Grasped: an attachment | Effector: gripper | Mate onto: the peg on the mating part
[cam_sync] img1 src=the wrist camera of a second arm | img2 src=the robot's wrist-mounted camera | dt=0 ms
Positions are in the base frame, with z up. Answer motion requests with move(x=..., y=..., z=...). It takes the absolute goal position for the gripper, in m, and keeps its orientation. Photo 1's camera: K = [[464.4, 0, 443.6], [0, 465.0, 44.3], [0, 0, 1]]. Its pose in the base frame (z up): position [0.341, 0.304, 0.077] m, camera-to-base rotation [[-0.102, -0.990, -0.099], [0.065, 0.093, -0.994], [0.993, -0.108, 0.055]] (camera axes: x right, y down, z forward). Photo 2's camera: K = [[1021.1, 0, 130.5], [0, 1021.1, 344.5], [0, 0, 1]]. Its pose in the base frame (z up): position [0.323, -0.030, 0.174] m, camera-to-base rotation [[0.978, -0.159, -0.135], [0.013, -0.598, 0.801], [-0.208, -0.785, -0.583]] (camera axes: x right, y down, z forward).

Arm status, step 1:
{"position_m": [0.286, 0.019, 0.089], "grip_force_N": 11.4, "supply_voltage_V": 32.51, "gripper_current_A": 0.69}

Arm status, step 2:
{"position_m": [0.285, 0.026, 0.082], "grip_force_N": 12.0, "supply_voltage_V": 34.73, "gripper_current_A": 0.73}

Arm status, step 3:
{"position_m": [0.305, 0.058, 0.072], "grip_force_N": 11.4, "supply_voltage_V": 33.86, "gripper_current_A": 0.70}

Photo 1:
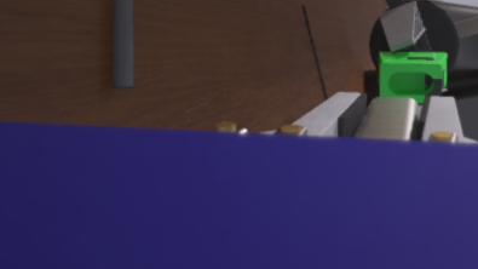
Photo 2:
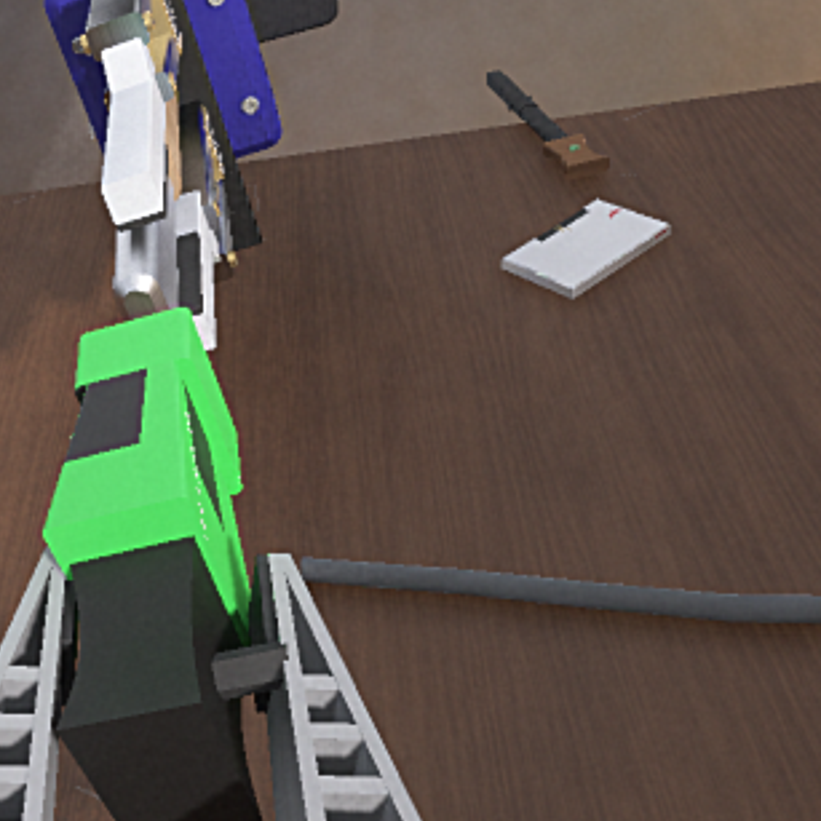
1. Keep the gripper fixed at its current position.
move(x=0.305, y=0.058, z=0.072)
